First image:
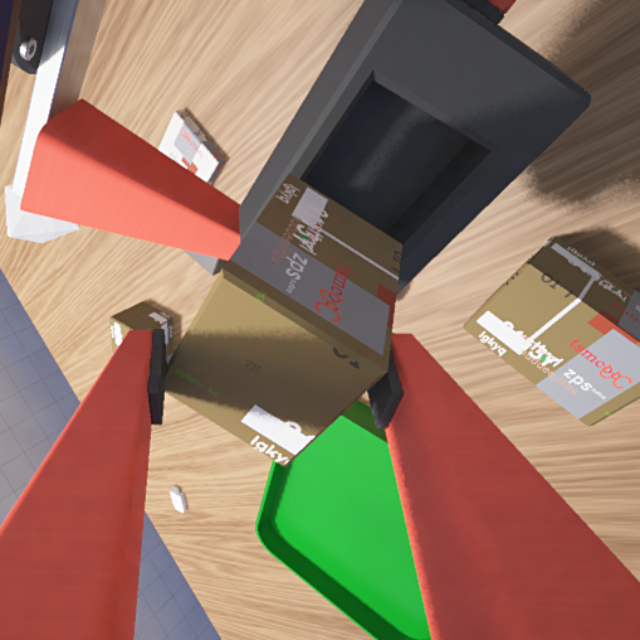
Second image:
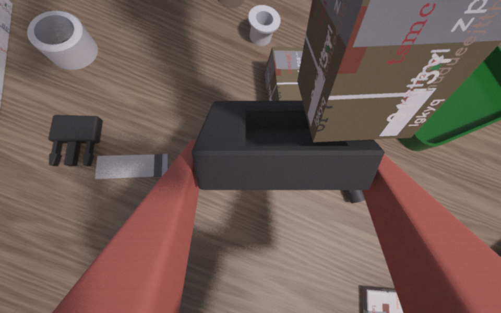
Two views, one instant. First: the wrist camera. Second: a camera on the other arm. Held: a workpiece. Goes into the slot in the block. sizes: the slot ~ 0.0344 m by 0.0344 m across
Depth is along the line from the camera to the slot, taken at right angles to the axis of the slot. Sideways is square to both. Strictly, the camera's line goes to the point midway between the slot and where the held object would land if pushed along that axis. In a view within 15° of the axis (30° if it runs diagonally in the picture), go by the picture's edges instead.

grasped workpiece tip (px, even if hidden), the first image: (309, 258)
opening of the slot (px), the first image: (382, 187)
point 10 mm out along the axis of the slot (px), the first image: (392, 209)
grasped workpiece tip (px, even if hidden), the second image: (346, 108)
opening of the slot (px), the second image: (285, 122)
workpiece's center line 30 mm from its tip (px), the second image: (389, 15)
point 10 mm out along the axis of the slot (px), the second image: (288, 98)
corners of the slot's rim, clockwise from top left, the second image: (245, 107), (316, 106), (341, 143), (243, 143)
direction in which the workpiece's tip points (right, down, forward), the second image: [0.02, 0.57, 0.82]
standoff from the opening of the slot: 9.5 mm
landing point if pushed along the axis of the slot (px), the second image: (340, 131)
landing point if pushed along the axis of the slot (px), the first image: (305, 237)
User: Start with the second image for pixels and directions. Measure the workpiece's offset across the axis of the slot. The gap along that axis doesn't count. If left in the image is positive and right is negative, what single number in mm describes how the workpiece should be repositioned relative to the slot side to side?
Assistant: +21.6 mm
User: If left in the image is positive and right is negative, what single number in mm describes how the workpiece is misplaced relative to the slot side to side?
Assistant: -21.6 mm
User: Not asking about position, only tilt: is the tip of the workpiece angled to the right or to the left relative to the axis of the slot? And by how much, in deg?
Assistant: left, 5°
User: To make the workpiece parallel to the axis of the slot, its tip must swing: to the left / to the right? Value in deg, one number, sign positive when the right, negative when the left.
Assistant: 5
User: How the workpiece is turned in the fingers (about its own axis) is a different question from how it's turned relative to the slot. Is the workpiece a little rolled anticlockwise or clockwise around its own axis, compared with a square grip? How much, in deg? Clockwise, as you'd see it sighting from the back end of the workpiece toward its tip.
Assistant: clockwise, 25°
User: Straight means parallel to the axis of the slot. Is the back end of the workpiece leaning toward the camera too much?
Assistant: Yes
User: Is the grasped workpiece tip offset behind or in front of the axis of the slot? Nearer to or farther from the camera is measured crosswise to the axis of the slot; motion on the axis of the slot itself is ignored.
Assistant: in front
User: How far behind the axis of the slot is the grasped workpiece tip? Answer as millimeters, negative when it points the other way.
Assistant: -2.3
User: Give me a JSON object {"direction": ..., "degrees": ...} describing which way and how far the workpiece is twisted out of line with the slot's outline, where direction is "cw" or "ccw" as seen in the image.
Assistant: {"direction": "ccw", "degrees": 2}
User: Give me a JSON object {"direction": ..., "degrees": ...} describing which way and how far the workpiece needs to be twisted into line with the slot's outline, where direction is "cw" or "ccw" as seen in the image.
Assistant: {"direction": "cw", "degrees": 2}
